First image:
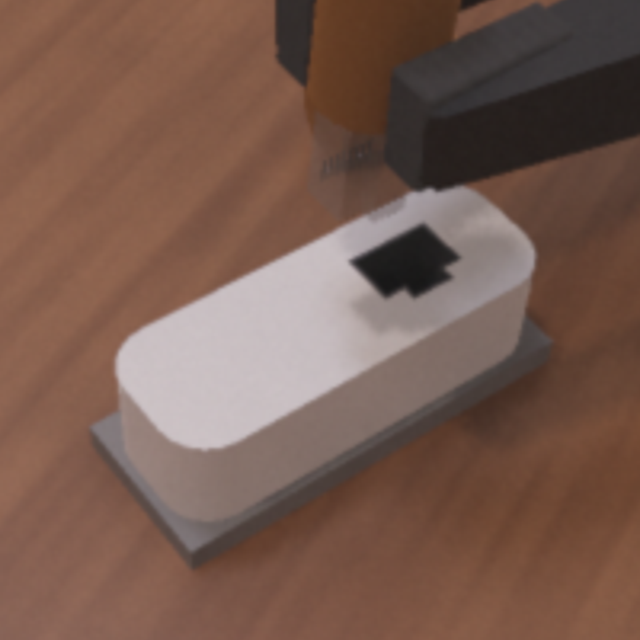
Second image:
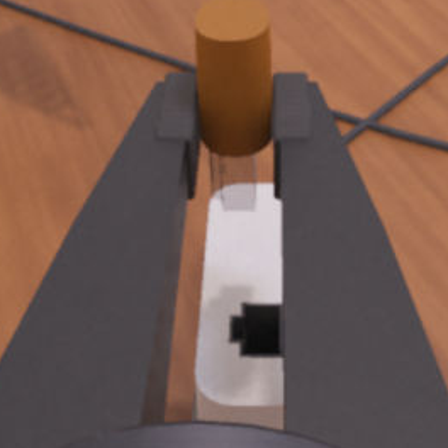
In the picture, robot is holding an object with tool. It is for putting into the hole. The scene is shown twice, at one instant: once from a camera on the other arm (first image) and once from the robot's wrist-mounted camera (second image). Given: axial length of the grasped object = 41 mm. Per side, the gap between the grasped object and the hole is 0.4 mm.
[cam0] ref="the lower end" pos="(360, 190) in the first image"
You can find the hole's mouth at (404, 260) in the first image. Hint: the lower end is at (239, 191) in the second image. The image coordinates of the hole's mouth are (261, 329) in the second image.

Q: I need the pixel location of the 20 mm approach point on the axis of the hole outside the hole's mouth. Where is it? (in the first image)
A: (417, 153)
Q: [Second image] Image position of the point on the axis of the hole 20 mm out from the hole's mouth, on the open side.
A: (260, 252)
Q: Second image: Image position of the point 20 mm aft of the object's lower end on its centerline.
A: (236, 112)
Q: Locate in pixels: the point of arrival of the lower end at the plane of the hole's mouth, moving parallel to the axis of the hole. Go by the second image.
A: (241, 280)
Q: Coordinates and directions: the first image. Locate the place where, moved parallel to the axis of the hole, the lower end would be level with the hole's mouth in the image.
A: (350, 318)
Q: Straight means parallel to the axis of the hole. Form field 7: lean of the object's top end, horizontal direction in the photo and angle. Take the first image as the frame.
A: Right, 3°
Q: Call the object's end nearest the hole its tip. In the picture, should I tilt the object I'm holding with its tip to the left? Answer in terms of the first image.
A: No
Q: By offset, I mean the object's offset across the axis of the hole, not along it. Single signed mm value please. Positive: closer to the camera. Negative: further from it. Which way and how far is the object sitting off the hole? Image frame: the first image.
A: 11.9
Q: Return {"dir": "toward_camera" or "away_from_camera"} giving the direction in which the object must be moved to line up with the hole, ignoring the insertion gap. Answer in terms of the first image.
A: {"dir": "away_from_camera"}
